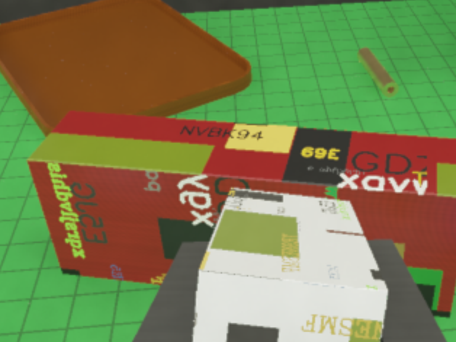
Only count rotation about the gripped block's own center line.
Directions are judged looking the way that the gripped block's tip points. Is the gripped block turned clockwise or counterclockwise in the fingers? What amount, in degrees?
clockwise, 7°

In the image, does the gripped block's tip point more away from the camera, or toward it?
away

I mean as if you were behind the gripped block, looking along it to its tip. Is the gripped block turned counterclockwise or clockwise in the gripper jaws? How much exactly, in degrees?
clockwise, 7°

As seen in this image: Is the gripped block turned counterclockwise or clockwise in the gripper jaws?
clockwise
